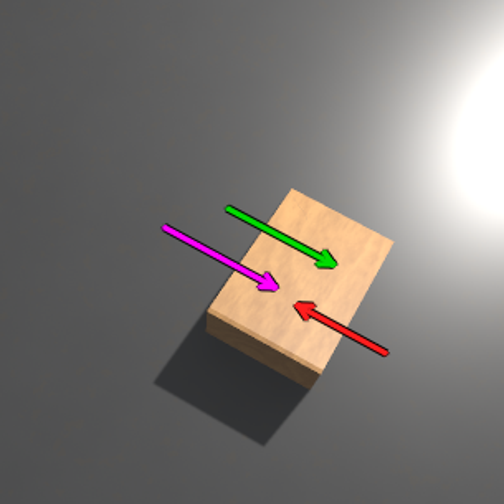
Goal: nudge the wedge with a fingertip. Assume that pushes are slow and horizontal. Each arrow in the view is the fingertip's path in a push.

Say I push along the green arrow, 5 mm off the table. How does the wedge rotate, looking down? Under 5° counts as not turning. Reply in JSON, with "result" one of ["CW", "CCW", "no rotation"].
{"result": "CW"}
